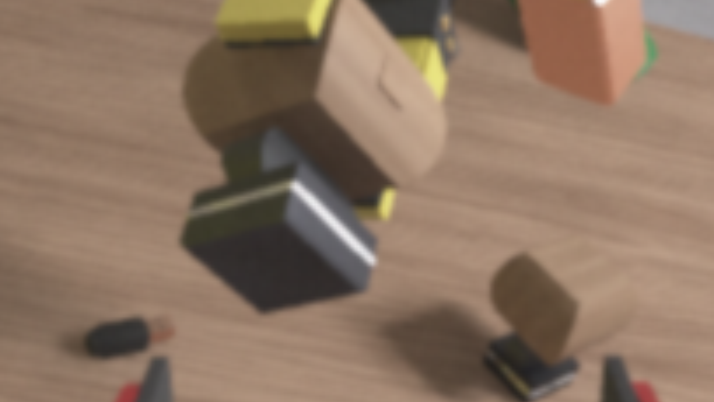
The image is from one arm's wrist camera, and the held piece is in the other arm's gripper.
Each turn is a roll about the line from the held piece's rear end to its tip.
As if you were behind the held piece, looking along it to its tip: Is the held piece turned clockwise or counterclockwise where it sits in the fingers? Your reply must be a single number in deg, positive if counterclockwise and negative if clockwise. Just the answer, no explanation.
-19
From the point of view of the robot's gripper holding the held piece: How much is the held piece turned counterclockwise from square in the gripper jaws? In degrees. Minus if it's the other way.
-19
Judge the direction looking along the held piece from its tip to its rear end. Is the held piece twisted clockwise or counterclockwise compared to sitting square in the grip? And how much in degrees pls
counterclockwise, 19°
